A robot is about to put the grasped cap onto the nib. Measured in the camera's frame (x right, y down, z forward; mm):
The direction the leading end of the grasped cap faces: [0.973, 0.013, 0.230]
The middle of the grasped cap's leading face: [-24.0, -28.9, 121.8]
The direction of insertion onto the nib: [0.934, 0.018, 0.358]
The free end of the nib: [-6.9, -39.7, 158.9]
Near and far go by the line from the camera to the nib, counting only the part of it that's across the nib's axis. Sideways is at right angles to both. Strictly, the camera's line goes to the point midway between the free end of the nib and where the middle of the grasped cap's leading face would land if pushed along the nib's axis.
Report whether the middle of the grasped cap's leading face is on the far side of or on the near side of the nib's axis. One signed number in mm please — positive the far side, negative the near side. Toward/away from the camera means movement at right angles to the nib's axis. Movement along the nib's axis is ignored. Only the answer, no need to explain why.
-30.4
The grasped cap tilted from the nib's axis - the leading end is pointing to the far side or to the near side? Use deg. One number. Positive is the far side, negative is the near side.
-7
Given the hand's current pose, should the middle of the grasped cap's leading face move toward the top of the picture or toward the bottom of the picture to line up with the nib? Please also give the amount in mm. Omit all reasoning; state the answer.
4.0 mm up
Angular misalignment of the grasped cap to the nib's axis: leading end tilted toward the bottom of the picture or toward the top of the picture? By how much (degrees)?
2° up
